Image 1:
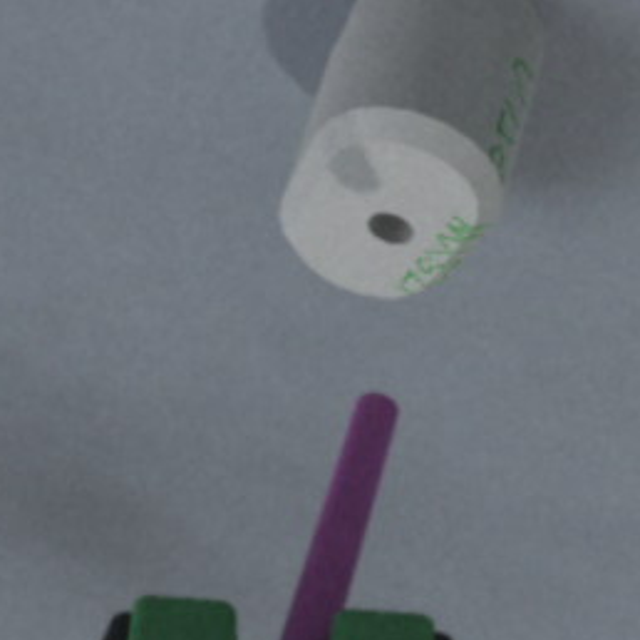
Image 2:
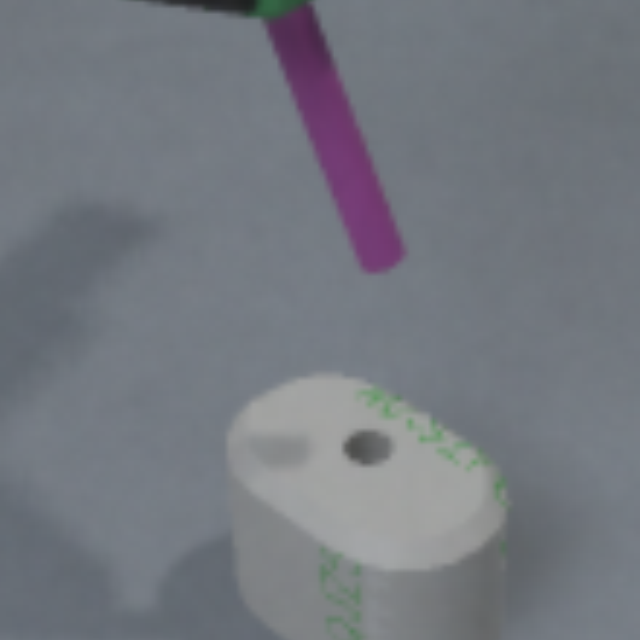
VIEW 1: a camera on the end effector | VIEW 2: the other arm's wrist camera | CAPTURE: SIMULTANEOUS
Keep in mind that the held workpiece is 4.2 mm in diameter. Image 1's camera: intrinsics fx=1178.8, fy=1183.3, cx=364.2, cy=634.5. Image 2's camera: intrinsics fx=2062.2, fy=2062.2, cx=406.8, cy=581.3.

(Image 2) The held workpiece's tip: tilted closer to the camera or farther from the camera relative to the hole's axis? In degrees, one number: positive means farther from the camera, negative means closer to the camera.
-12
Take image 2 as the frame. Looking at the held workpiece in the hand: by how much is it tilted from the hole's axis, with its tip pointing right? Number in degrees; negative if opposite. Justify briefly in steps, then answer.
Tip at (384, 262)
20 mm back along its center line: (301, 48)
If it were straight, that would be at (382, 58)
The difference has a component of 81.4 px left
At about 12.63 px/mm, that's 81.4 / 12.63 = 6.4 mm
Its rear end leans asin(6.4 / 20) = 19° that way, so its tip points right
Answer: +19
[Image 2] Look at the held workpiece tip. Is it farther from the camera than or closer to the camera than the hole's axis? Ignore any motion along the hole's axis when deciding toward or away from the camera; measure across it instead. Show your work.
Image 2: tip at (384, 262), hole at (368, 447)
Image 1: tip at (377, 408), hole at (390, 228)
Let g be the gap along the axis, d the offset away from image 2's camera, and s the offset to the right in image 2
s ≈ 1.6 mm
In image 2 it looks 15.8 mm out along the axis: 0.73 g + 0.68 d = 15.8
In image 1 it looks 15.0 mm out along the axis: 0.82 g - 0.32 d + 0.48 s = 15.0
Solving: g = 18.6 mm, d = 3.2 mm
Answer: farther
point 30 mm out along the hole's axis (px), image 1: (306, 510)
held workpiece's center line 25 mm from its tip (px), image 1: (315, 614)
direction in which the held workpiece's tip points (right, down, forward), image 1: [0.20, -0.76, 0.62]
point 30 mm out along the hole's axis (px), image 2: (363, 174)
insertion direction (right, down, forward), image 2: [0.00, 0.68, 0.73]
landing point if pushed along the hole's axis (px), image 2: (385, 423)
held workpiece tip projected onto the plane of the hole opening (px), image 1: (426, 237)
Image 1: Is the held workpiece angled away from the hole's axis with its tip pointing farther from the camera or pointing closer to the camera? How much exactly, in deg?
farther, 22°
